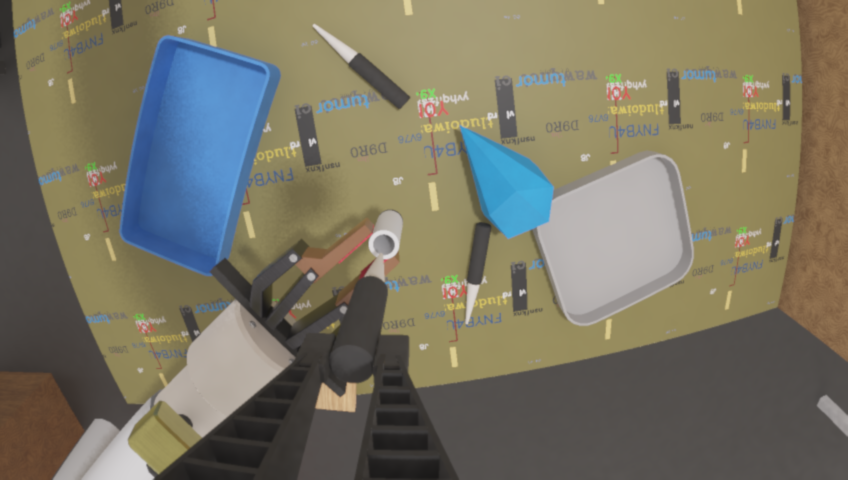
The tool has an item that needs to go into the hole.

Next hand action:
It's lined up and straight, so push it straight in.
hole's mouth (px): [383, 244]
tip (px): [381, 255]
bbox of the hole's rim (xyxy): [372, 234, 394, 255]
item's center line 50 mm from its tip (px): [370, 294]
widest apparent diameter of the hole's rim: 22 px
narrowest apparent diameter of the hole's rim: 21 px
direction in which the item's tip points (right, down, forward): [0.00, -0.30, 0.95]
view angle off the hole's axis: 18.8 degrees
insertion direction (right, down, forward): [0.00, -0.30, 0.95]
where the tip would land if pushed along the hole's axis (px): [383, 244]
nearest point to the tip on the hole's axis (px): [381, 255]
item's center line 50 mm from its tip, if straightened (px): [370, 294]
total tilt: 0.0 degrees
